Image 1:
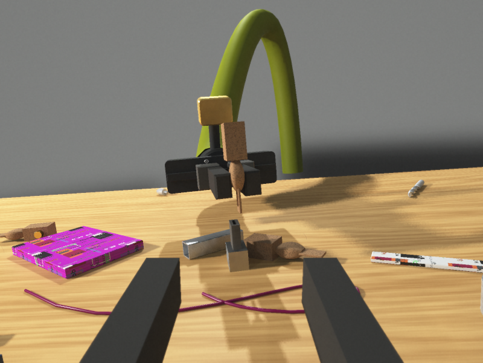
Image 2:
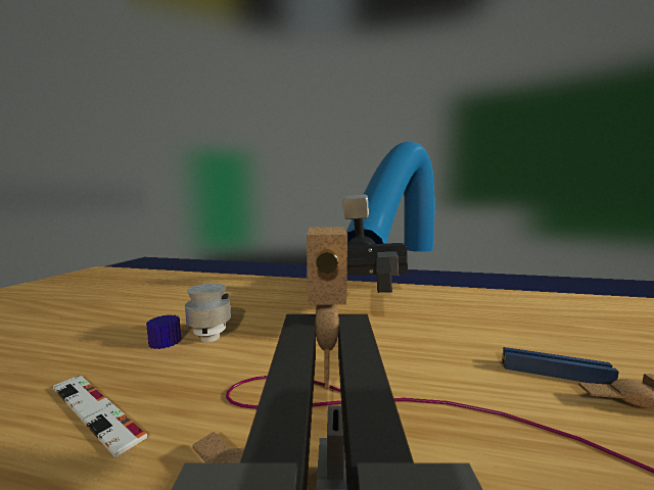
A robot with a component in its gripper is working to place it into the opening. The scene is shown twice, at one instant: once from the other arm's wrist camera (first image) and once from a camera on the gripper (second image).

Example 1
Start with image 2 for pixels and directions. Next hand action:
Tilt the component's back end 2 degrees farther from the camera, pivoting on its lower end. Move the component 4 mm right and 12 mm closer to the camera. Then slide it straight in.
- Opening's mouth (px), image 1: (234, 222)
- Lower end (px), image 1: (239, 211)
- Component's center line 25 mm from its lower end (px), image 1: (237, 181)
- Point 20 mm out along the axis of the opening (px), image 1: (232, 199)
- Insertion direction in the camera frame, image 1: [0.08, 0.98, 0.17]
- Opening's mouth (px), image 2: (335, 419)
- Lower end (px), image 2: (327, 379)
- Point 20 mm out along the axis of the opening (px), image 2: (335, 379)
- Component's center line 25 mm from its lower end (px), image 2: (327, 332)
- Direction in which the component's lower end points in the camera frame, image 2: [0.00, 0.98, 0.21]
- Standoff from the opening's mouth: 12 mm
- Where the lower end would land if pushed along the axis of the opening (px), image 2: (327, 401)
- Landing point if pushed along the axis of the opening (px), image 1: (241, 225)
